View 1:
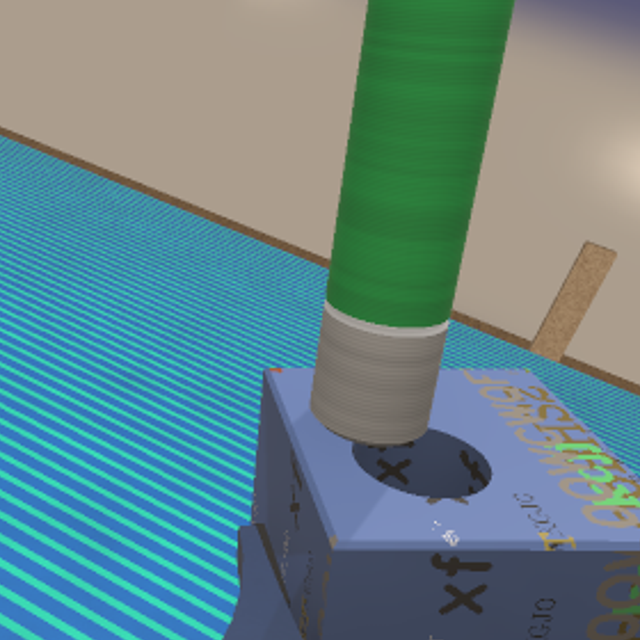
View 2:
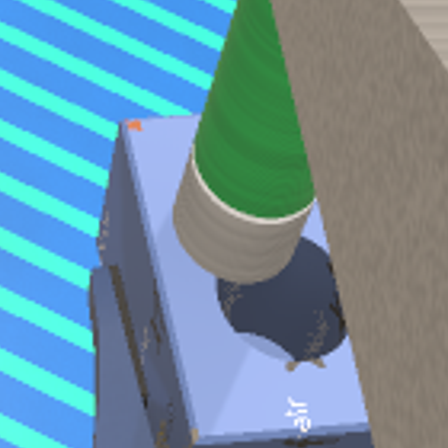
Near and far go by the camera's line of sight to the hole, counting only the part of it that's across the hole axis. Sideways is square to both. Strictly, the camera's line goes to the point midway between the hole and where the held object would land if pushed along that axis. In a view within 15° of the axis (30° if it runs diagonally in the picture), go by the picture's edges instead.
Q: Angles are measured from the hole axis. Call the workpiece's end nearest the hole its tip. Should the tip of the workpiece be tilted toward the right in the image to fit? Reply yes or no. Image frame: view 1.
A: yes
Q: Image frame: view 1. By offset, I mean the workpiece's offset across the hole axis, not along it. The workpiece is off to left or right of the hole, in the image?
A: Left
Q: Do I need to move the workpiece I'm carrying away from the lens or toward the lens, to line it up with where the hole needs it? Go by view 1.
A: I need to move it toward the lens.
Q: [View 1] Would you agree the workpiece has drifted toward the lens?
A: No
